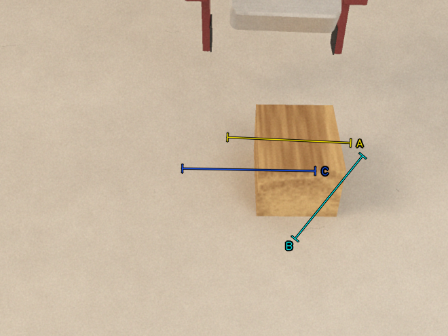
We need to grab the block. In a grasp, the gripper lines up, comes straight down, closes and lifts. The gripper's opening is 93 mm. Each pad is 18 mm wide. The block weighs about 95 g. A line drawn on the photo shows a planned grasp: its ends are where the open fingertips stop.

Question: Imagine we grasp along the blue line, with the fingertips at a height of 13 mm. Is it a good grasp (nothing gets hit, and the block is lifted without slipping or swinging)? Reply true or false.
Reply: false
